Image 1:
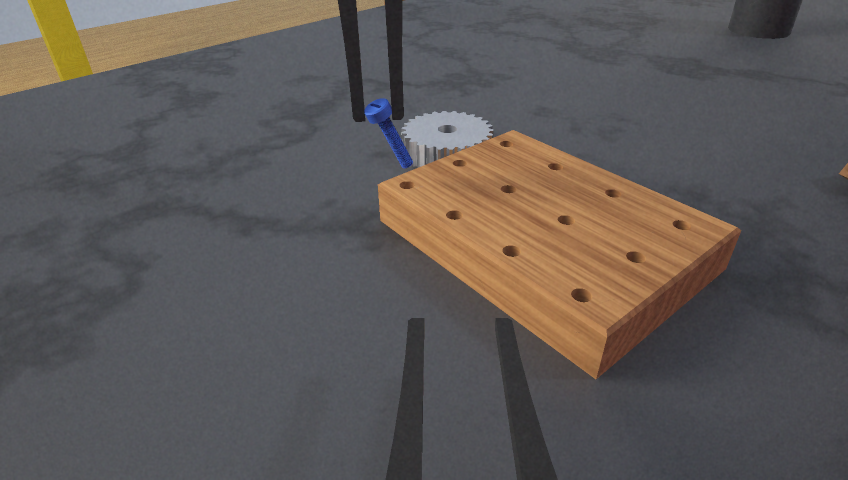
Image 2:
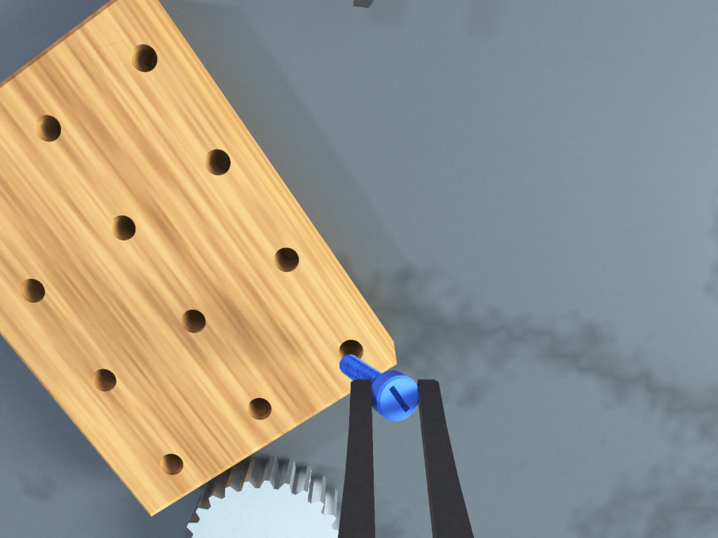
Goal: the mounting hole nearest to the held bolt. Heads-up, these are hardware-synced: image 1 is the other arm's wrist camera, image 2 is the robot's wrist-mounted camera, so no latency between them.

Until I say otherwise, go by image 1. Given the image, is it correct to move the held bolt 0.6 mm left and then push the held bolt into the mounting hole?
No. Swing the held bolt's tail end 23 degrees right and 6 degrees away from the camera, pivoting on its tip. Then make that move, and slide it straight in.
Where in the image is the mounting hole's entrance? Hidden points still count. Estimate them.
(407, 185)
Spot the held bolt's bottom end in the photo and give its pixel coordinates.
(407, 164)
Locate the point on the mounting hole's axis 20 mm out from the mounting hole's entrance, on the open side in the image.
(405, 146)
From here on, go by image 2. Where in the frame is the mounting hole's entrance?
(351, 351)
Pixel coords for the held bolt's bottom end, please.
(348, 364)
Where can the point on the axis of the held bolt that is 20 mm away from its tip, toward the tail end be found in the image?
(377, 384)
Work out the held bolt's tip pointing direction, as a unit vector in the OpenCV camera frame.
[-0.39, -0.13, 0.91]
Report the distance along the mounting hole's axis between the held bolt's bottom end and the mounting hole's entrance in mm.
11.0 mm
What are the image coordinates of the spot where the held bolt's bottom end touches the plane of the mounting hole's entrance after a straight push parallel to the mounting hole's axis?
(349, 350)
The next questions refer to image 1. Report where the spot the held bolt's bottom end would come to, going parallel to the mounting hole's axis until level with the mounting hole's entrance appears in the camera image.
(408, 185)
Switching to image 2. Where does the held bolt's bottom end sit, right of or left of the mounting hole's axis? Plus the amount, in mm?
Left, 0.6 mm
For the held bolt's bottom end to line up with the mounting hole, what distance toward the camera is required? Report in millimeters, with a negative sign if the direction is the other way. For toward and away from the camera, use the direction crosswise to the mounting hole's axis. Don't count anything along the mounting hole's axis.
-0.1
